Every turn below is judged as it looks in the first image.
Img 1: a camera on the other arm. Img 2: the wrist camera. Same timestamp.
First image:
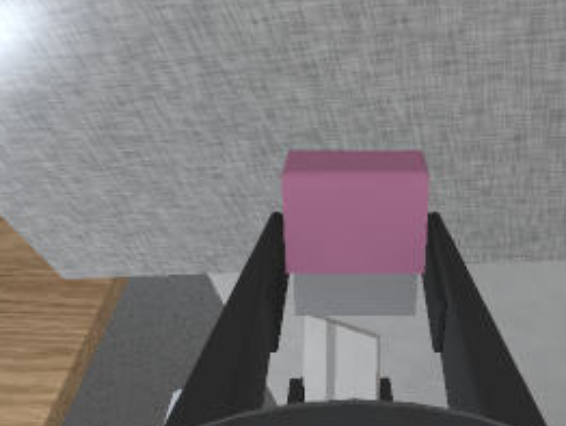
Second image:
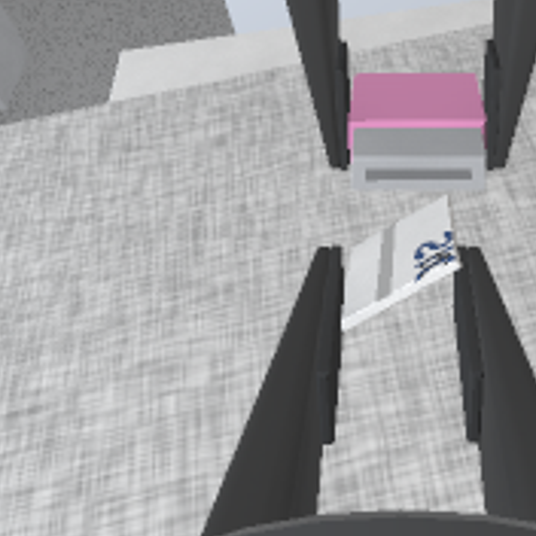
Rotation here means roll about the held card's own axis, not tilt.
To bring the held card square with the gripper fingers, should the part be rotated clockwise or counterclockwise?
Counterclockwise

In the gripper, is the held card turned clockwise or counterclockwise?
Clockwise
